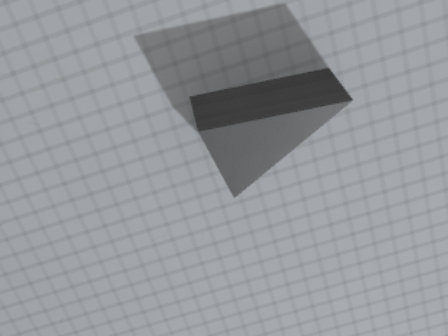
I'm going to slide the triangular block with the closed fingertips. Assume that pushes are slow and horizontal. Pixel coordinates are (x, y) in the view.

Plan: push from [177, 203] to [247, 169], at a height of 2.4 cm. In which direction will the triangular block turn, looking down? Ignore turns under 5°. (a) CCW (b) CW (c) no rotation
a
